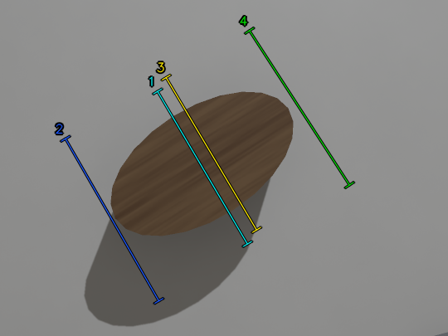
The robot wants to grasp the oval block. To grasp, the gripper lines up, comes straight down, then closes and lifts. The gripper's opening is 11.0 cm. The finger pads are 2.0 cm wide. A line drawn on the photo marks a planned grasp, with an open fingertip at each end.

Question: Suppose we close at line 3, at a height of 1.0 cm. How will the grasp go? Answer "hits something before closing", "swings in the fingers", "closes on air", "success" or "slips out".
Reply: success
